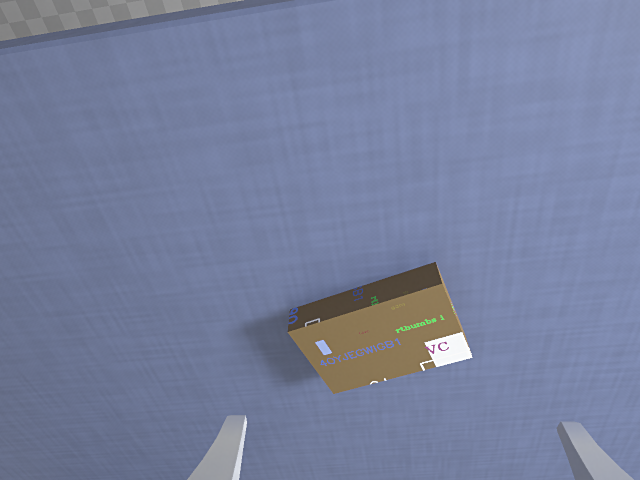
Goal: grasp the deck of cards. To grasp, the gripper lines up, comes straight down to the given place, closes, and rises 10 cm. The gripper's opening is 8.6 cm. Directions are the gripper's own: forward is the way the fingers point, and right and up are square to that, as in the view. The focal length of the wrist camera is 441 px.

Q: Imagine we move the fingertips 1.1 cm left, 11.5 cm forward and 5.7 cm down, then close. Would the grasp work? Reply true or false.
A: false

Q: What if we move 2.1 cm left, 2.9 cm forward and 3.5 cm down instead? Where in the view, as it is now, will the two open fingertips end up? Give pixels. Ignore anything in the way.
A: (210, 400) and (439, 405)

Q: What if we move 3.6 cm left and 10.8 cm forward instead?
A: (205, 208) and (386, 211)

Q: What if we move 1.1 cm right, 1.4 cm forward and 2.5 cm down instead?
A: (292, 423) and (550, 428)

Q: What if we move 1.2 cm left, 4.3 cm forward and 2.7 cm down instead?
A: (238, 357) and (458, 361)

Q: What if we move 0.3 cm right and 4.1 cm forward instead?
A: (273, 310) and (518, 315)

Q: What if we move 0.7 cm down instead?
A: (248, 432) and (550, 438)

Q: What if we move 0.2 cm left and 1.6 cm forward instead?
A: (248, 370) and (530, 375)
